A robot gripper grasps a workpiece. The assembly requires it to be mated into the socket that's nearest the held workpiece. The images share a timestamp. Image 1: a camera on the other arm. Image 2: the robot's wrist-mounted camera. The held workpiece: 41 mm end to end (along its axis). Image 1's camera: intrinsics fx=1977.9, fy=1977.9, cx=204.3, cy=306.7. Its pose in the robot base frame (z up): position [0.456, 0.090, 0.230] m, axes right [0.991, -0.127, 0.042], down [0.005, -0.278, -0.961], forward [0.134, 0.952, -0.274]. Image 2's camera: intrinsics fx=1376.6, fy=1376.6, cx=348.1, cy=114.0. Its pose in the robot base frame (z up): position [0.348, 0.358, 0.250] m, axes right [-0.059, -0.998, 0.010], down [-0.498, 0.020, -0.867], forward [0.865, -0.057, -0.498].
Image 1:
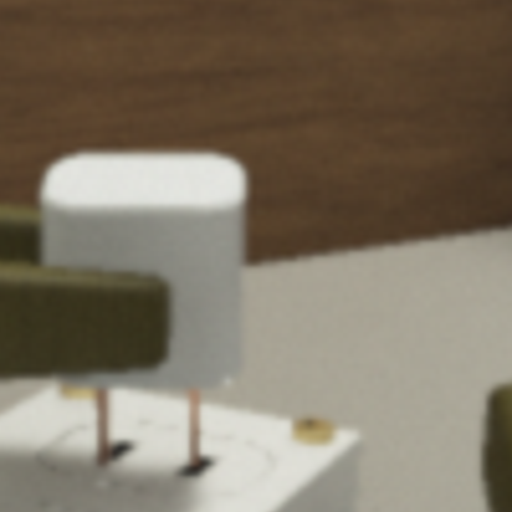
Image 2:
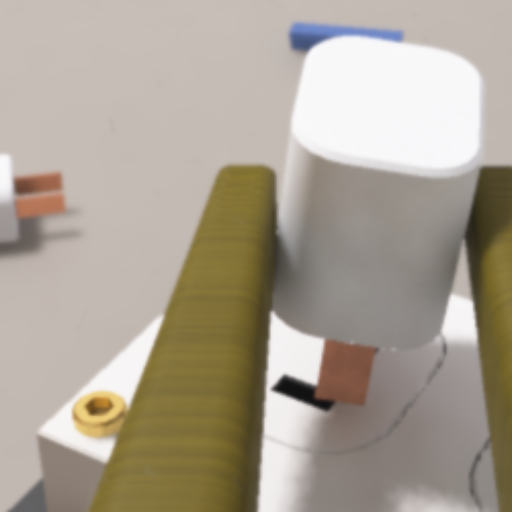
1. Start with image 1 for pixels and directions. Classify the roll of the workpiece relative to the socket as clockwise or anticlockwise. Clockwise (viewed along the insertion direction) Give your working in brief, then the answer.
Across its bottom, its midline runs from (99, 456) to (200, 457)
Matched to the socket, that would run from (105, 447) to (195, 466)
So it's rolled about 23° anticlockwise
So: anticlockwise
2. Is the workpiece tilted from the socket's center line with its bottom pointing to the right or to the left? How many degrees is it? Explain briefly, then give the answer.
Bottom at (149, 457)
30 mm back along its center line: (145, 259)
If it were straight, that would be at (157, 250)
The difference has a component of 11.7 px to the left
At about 7.38 px/mm, that's 11.7 / 7.38 = 1.6 mm
Its upper end leans asin(1.6 / 30) = 3° that way, so its bottom points to the right
So: right, 3 degrees
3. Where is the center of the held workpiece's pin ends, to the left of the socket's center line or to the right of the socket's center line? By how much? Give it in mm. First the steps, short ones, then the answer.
Bottom at (149, 457), socket at (157, 458)
Gap along the axis ≈ 0.8 mm
Pushed straight in, it lands at (149, 462)
Its miss has a component of 7.2 px to the left
Scale that way ≈ 7.08 px/mm
Offset = 7.2 / 7.08 = 1.0 mm
So: left, 1.0 mm
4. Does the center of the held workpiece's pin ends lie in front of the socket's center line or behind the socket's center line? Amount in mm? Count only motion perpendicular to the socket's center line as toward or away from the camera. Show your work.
Image 1: bottom at (149, 457), socket at (157, 458)
Image 2: bottom at (344, 364), socket at (329, 363)
Let g be the gap along the axis, d the offset away from image 1's camera, and s the offset to the right in image 1
s ≈ -1.0 mm
In image 1 it looks 0.1 mm out along the axis: 0.94 g + 0.35 d = 0.1
In image 2 it looks 1.9 mm across the axis (right is positive): -1.0 d + 0.07 s = 1.9
Solving: g = 0.8 mm, d = -2.0 mm
So: in front, 2.0 mm
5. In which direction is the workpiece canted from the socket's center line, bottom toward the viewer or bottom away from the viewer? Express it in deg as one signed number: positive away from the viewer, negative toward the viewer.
+7
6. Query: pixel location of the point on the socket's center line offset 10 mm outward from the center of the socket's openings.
(159, 391)
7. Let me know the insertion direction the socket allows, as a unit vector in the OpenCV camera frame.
[-0.04, 0.96, 0.27]
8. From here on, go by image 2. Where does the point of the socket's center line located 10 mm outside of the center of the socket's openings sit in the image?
(330, 302)
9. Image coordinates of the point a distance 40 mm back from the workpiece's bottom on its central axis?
(391, 107)
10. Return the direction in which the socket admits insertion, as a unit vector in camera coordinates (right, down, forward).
[-0.01, 0.87, 0.50]
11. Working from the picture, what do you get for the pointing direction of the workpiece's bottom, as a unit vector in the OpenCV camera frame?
[-0.13, 0.83, 0.54]
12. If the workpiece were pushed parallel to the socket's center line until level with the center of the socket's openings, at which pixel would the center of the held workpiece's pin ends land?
(344, 369)
